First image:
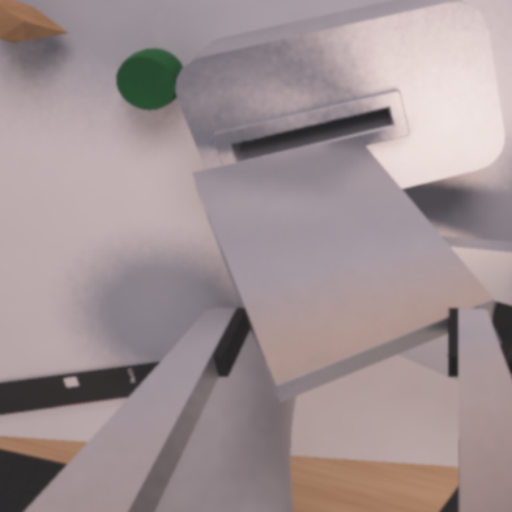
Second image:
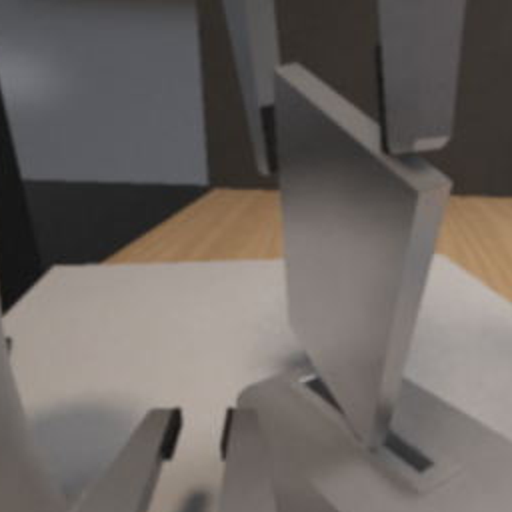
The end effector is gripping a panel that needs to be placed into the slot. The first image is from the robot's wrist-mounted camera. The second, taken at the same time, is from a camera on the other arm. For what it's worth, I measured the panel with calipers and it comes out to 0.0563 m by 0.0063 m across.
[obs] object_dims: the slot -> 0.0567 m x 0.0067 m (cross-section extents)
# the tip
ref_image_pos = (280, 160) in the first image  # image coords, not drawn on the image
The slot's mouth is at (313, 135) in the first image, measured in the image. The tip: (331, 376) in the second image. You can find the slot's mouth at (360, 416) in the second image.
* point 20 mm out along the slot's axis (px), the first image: (311, 154)
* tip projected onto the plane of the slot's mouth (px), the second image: (330, 402)
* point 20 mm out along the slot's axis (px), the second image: (364, 364)
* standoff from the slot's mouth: 10.3 mm
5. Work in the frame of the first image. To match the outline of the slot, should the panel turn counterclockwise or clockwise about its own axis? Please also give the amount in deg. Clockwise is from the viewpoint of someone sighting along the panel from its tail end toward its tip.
counterclockwise, 10°
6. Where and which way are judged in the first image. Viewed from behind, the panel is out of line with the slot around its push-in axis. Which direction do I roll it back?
Counterclockwise
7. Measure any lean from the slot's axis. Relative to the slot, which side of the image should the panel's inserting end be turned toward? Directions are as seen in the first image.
Right
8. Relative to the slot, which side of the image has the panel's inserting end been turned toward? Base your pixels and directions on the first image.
Left
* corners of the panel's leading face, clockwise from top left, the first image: (191, 172), (357, 135), (357, 150), (195, 188)
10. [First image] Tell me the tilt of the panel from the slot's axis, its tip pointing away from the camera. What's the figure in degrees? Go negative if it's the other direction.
-7
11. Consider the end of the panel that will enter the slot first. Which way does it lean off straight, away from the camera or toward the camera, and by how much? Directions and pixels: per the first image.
Toward the camera, 7°
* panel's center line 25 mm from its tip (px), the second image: (334, 329)
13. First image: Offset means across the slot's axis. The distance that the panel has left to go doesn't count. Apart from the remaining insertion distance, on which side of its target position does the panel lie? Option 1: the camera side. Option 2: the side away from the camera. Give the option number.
2
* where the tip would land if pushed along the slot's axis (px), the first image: (283, 150)
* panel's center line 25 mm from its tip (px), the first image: (304, 200)
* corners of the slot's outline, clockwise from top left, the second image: (301, 380), (315, 375), (435, 462), (420, 471)
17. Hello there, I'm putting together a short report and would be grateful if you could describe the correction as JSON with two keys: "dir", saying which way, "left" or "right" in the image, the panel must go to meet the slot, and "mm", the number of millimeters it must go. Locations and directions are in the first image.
{"dir": "right", "mm": 9.5}
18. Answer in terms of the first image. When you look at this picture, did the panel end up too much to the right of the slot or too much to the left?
left
